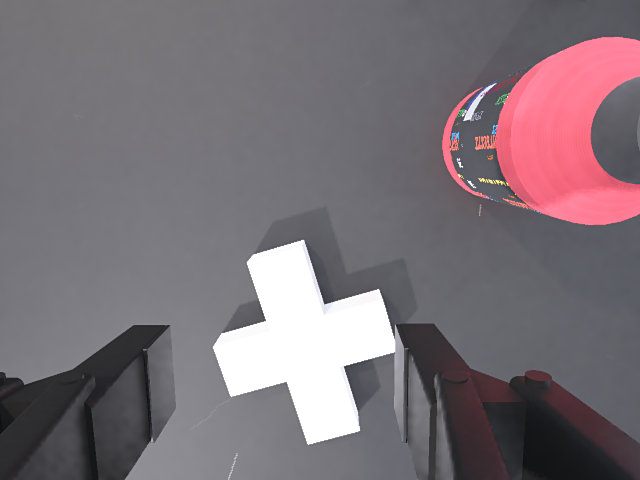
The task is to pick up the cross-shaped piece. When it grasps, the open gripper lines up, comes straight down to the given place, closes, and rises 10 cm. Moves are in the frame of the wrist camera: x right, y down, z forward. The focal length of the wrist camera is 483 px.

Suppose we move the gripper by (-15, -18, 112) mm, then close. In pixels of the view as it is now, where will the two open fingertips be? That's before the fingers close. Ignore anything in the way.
(210, 272) and (328, 271)

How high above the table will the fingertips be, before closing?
10 mm

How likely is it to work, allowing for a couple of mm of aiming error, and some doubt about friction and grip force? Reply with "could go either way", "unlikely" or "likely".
likely
